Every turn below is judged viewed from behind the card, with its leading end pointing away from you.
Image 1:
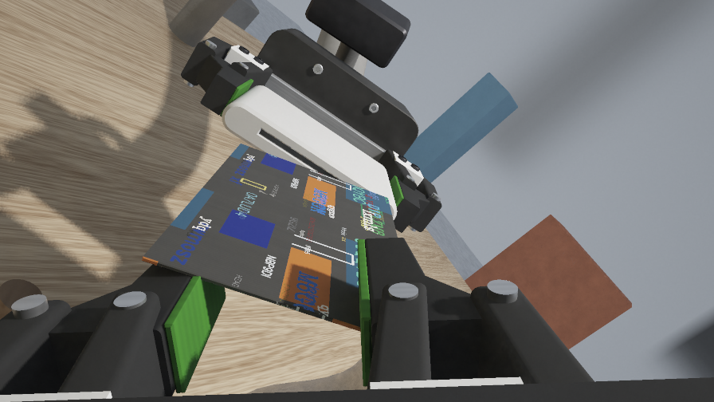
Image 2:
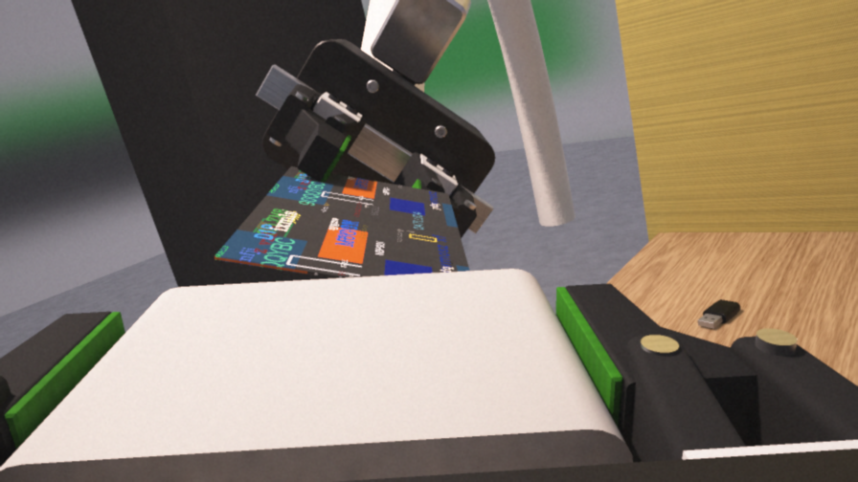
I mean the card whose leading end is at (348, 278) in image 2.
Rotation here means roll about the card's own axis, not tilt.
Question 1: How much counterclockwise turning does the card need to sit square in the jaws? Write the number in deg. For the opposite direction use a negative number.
23
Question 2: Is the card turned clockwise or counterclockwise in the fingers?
clockwise
